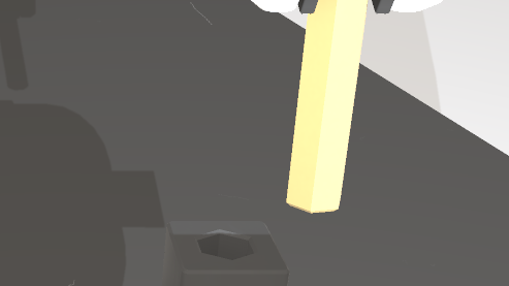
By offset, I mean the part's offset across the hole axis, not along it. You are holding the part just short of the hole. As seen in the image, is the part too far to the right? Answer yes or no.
Yes

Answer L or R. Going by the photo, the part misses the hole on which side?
R

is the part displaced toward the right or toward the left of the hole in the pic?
toward the right

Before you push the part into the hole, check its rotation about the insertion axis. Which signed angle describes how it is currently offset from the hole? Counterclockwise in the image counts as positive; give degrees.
-20.8°

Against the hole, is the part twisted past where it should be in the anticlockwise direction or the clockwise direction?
clockwise
